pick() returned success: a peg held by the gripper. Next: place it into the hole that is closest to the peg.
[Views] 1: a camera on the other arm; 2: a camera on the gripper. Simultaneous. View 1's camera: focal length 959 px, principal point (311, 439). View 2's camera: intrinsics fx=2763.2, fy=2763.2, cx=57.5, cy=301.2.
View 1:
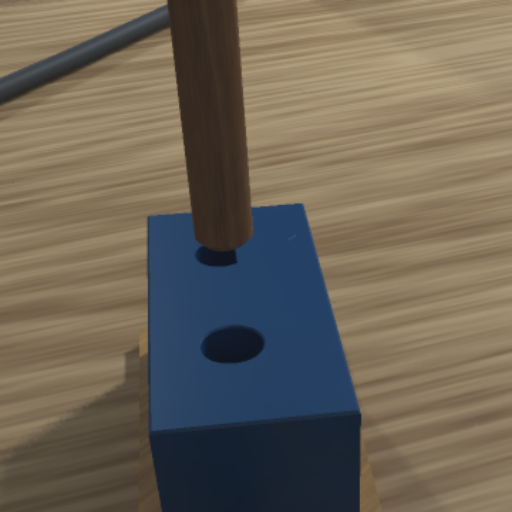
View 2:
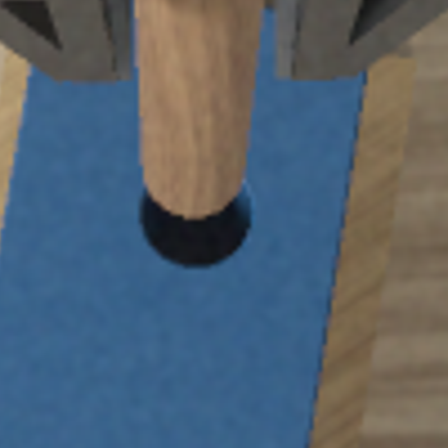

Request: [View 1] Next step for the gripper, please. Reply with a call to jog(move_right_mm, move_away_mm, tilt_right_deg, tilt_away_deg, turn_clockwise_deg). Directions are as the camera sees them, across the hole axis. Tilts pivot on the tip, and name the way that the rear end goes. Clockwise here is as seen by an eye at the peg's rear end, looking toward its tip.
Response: jog(-0.3, -0.4, 0, 0, 0)
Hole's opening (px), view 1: (232, 343)
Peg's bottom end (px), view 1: (224, 240)
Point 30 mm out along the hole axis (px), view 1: (214, 150)
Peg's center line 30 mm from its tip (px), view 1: (202, 10)
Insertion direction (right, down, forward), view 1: [0.02, 0.76, 0.65]
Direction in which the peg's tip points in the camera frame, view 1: [0.02, 0.75, 0.66]
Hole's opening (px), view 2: (196, 211)
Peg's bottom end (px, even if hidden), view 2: (193, 169)
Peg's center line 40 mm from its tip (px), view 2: (198, 25)
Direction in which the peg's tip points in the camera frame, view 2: [0.04, 0.18, 0.98]
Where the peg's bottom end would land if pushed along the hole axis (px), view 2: (192, 215)
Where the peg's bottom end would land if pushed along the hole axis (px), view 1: (233, 342)
